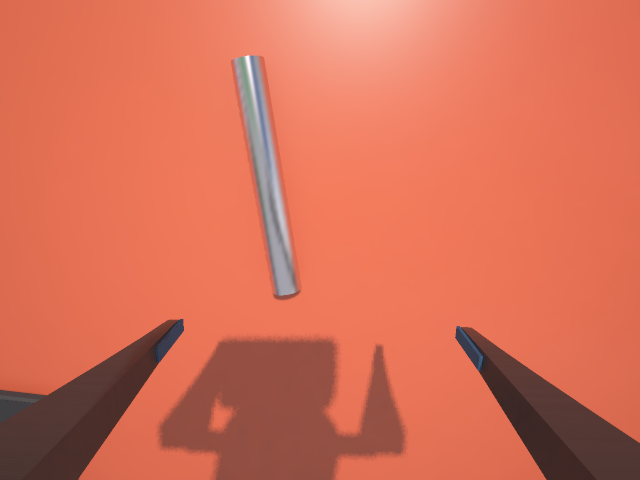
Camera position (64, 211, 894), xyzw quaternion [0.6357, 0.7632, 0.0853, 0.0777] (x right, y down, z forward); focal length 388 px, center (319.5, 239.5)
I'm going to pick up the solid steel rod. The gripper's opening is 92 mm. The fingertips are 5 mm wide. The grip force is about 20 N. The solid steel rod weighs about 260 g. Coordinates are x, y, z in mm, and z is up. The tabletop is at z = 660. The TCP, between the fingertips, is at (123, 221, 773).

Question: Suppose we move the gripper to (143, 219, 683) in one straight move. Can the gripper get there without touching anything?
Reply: Yes.

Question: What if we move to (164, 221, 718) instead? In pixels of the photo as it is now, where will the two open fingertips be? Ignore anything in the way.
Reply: (215, 351) and (398, 356)

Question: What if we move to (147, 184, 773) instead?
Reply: (73, 369) and (336, 376)
